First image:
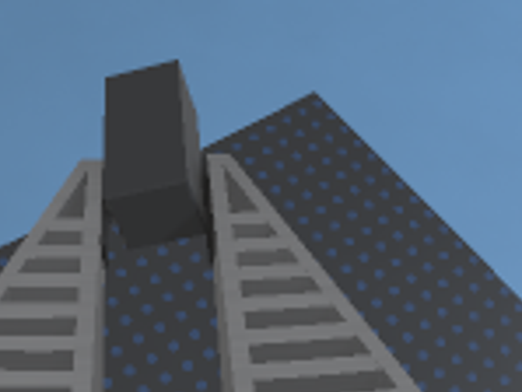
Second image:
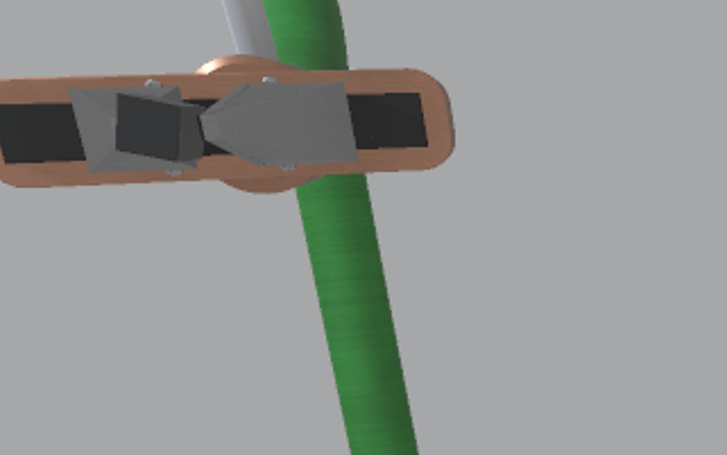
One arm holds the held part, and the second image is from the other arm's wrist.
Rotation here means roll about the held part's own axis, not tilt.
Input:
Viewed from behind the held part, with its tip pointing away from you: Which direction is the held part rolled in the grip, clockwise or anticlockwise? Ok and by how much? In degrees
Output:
15° anticlockwise
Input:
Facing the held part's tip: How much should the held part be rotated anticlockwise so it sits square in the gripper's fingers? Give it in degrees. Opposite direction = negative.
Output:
15
